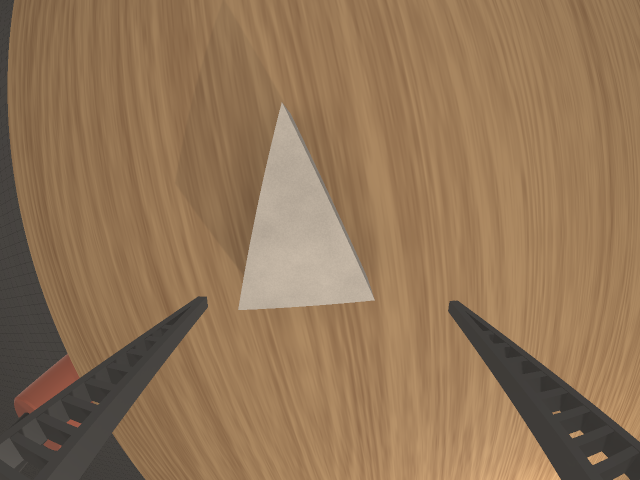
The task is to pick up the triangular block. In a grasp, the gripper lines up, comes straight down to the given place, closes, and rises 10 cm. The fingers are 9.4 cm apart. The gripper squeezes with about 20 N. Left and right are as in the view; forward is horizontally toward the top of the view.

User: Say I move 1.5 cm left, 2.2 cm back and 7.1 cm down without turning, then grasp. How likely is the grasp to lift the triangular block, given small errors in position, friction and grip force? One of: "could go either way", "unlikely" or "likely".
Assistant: could go either way

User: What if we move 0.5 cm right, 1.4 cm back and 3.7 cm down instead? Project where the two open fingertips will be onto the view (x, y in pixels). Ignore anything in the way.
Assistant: (246, 298) and (430, 300)

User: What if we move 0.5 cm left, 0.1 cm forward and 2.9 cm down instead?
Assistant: (219, 275) and (418, 279)

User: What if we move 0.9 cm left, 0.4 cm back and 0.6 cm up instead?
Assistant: (182, 314) and (430, 321)
